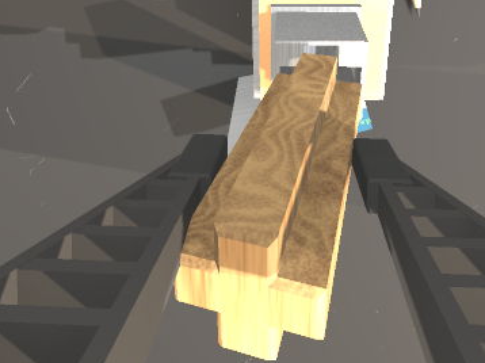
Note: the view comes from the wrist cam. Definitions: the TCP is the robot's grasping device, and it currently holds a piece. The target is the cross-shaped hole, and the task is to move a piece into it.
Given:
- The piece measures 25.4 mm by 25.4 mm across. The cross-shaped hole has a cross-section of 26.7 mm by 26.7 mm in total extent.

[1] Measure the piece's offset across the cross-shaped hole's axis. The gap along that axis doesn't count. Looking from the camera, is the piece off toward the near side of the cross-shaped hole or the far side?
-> Near side
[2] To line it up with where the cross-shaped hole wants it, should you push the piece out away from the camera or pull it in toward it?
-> Push out
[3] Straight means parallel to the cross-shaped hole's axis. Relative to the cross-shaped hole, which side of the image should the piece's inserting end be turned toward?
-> Left
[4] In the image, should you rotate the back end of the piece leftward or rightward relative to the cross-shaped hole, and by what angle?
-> Rightward, 13°
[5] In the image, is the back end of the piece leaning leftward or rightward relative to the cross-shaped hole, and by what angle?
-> Leftward, 13°
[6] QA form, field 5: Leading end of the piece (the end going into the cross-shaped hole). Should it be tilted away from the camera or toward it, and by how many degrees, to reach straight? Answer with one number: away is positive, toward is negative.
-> -6°
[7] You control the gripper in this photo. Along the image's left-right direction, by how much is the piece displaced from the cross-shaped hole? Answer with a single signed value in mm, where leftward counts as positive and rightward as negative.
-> +1 mm
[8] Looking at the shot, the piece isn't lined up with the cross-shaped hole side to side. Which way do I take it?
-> Right
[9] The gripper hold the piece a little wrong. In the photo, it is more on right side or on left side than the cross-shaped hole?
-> Left side
